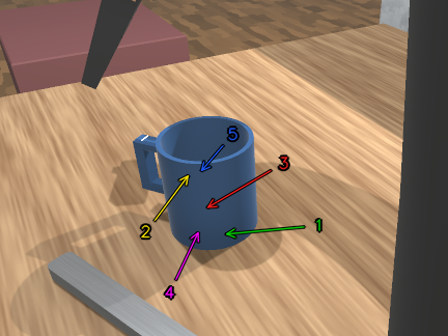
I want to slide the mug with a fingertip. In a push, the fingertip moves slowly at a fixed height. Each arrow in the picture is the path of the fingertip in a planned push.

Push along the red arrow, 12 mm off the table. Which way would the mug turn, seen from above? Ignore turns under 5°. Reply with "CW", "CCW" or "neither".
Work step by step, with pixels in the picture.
The push goes from (270, 170) to (208, 207).
In the picture, it goes mostly left.
The center of mass is at (204, 185). Projected to the push's height, it's at (206, 207).
The push's line passes through the center of mass.
Pushing left, through the center of mass, slides it with almost no turn.
Answer: neither
